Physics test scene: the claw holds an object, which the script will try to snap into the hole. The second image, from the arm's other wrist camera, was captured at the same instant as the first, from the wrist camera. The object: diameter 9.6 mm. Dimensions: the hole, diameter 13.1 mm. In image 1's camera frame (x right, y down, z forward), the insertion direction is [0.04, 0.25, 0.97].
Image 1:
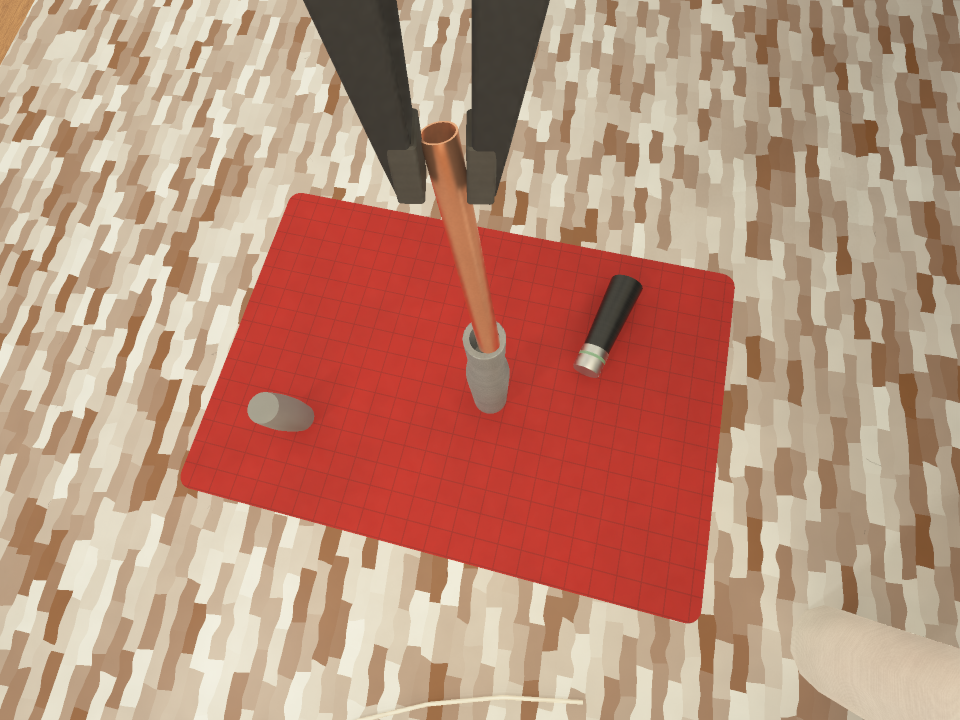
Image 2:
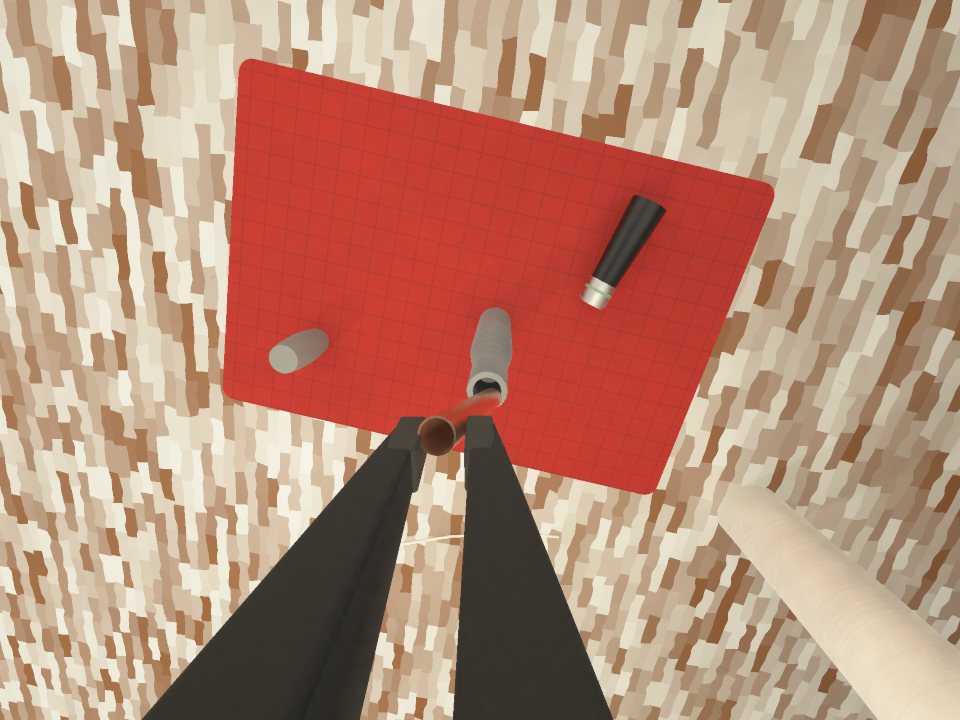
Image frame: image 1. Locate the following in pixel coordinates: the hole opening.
(484, 338)

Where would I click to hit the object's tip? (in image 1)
(488, 343)

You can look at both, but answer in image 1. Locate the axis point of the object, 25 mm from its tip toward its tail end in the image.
(480, 307)

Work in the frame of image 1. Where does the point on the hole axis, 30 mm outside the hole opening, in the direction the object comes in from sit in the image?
(481, 313)

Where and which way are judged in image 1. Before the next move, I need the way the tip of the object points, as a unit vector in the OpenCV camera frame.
[0.15, 0.50, 0.85]

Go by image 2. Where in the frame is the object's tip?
(491, 398)

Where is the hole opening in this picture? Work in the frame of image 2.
(486, 391)

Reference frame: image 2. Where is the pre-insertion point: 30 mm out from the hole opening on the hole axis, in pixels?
(483, 418)

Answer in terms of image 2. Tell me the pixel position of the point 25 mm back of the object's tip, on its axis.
(482, 404)

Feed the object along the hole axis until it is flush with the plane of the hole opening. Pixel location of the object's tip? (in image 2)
(491, 397)

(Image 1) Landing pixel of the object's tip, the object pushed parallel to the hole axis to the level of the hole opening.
(489, 344)

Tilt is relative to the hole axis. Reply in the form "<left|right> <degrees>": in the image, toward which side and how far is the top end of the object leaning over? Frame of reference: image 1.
left 5.0

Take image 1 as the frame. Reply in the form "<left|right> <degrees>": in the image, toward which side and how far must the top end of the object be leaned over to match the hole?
right 5.0

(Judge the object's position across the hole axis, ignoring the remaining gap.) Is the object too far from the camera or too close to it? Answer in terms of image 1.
Too close to the camera, by 3.0 mm.

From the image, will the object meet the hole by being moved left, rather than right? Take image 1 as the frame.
Yes

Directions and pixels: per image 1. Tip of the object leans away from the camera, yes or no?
No
